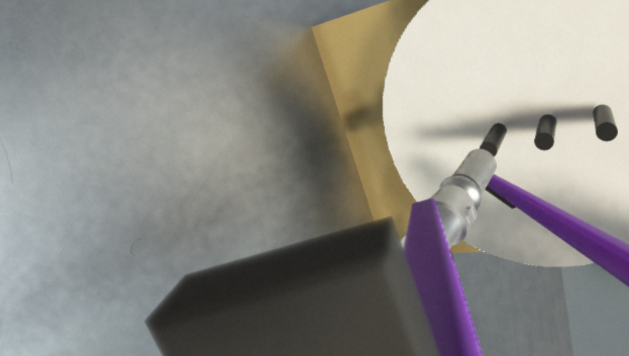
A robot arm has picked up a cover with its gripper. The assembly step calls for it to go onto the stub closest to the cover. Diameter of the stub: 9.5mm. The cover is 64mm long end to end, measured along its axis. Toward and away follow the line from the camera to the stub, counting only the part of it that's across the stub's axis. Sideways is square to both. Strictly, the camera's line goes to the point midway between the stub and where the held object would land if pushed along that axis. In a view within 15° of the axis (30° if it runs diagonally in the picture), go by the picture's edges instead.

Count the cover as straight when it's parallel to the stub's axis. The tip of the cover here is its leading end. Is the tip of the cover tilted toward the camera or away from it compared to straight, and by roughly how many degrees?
Toward the camera, 10.8°
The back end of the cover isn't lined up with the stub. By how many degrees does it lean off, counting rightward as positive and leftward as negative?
-2.7°
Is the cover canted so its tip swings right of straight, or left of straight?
Right
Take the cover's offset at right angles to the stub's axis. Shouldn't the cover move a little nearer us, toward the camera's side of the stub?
No
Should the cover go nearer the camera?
No
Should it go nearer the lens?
No
